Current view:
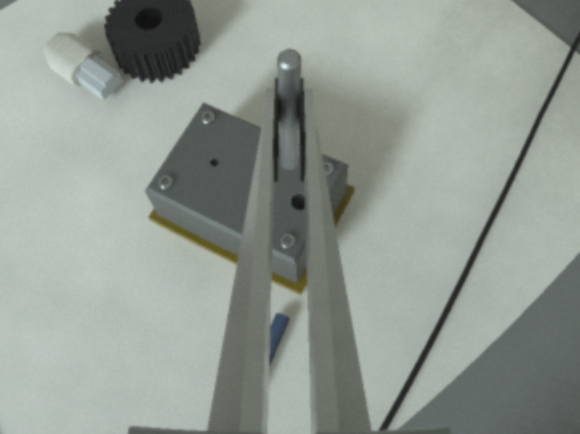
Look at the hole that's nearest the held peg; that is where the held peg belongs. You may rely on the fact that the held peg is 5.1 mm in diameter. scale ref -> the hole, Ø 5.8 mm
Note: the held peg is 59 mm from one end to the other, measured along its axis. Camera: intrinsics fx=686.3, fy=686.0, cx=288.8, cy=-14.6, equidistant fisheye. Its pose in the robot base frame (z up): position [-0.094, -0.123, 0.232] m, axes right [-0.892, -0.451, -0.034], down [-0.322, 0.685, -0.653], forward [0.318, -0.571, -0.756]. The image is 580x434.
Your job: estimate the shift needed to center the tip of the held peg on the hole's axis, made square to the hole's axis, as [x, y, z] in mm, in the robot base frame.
[-3.0, 0.2, 0.0]
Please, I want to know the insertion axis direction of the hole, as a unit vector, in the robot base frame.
[0.00, 0.00, -1.00]
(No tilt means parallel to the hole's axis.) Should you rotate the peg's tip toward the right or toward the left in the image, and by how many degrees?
Toward the right, 1.7°
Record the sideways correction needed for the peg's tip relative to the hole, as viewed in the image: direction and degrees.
Right, 1.7°
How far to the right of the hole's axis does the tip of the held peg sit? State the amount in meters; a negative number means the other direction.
-0.003
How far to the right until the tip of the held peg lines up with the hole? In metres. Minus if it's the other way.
0.003
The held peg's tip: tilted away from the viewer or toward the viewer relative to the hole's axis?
Away
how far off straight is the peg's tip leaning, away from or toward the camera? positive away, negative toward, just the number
+4.0°
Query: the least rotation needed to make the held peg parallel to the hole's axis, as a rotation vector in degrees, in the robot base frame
[3, 3, 0]
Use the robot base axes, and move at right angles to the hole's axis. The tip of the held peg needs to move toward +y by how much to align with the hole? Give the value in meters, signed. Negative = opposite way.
0.000
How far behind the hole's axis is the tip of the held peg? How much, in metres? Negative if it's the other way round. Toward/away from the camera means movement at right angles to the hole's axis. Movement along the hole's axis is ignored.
0.002
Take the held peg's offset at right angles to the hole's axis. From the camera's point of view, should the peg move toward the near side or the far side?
Toward the near side.
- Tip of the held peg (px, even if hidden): (289, 162)
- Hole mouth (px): (300, 201)
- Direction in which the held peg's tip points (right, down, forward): [0.00, 0.60, 0.80]
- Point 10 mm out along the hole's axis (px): (299, 189)
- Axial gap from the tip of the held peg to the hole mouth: 0.026 m
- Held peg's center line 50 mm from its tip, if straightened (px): (281, 66)
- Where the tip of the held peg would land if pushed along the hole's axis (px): (292, 197)
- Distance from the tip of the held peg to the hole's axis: 0.003 m
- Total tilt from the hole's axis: 4.3 deg
